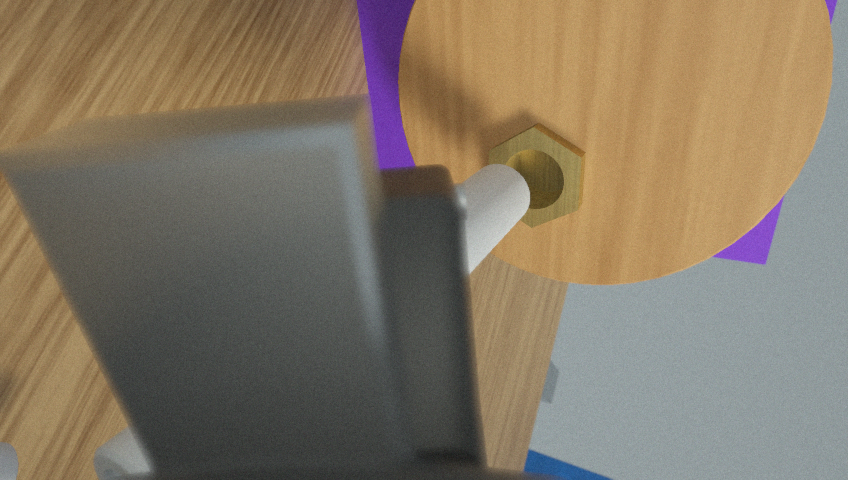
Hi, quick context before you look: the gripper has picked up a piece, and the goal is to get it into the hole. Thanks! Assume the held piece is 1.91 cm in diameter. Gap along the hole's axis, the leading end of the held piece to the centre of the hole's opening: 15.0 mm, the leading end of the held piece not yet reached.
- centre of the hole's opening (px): (532, 180)
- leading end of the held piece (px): (499, 194)
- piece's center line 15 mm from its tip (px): (479, 212)
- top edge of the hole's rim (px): (536, 150)
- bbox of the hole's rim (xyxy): [502, 149, 563, 209]
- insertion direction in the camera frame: [0.48, -0.43, 0.76]
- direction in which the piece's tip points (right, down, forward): [0.50, -0.41, 0.76]
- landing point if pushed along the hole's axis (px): (516, 177)
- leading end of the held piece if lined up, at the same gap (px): (516, 197)
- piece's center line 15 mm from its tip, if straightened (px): (480, 213)
